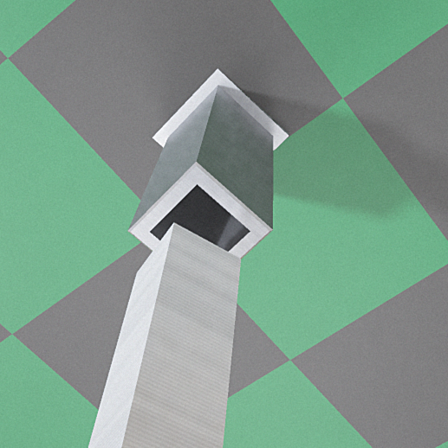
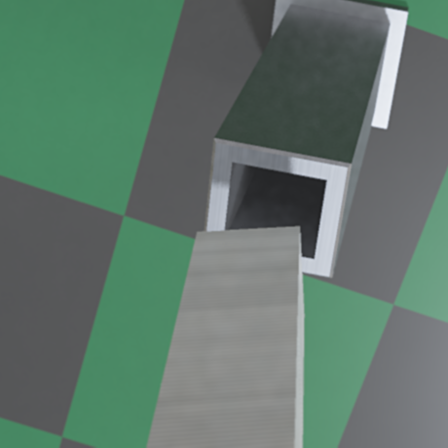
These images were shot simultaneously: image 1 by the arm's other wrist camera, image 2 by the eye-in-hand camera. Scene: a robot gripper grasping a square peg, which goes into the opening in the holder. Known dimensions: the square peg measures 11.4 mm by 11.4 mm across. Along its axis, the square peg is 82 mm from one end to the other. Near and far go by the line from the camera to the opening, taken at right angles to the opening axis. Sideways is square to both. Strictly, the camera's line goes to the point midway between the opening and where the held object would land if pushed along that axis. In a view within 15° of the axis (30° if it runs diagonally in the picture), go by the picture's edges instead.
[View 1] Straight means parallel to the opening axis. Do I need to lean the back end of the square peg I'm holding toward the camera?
Yes.
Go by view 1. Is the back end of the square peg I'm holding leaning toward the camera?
No.
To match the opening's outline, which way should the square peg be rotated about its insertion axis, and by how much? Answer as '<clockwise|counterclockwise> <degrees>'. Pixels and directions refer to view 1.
clockwise 10.3
